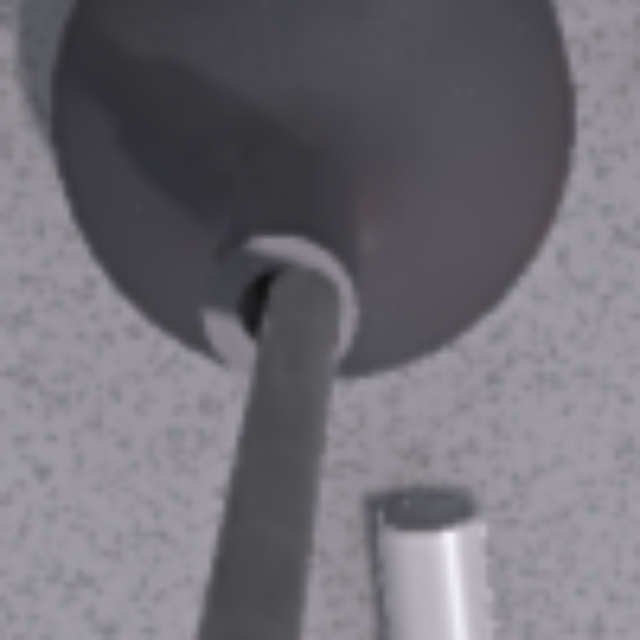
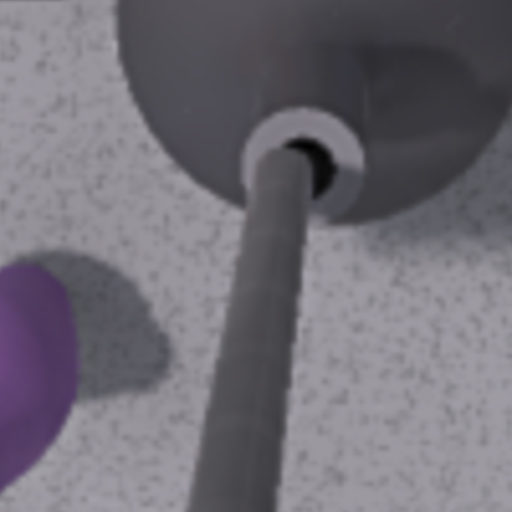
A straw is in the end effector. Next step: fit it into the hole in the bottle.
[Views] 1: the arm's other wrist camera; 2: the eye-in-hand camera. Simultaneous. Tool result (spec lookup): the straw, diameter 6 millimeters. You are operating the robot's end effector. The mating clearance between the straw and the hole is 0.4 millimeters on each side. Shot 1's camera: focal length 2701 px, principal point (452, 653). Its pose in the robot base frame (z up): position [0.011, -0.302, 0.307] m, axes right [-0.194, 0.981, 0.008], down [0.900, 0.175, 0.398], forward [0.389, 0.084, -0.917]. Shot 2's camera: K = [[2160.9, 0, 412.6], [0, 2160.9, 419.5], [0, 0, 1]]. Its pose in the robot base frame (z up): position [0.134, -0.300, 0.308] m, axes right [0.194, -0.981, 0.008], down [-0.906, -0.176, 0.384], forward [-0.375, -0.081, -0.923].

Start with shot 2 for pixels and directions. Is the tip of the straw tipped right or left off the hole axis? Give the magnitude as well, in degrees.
0°
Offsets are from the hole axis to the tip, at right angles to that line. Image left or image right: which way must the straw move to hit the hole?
Image right
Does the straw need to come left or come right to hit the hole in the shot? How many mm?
Right, 1.9 mm
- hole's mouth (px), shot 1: (279, 311)
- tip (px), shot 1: (305, 303)
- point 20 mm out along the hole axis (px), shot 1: (266, 387)
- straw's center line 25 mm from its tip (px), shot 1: (288, 402)
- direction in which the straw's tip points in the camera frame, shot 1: [0.00, -0.40, 0.92]
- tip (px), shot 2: (283, 175)
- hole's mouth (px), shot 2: (303, 168)
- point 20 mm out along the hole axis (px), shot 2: (295, 228)
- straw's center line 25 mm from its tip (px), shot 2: (271, 251)
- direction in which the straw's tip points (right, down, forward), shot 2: [-0.01, -0.38, 0.93]
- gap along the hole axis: 0.2 mm
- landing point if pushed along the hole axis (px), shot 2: (283, 175)
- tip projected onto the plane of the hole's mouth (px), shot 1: (305, 302)
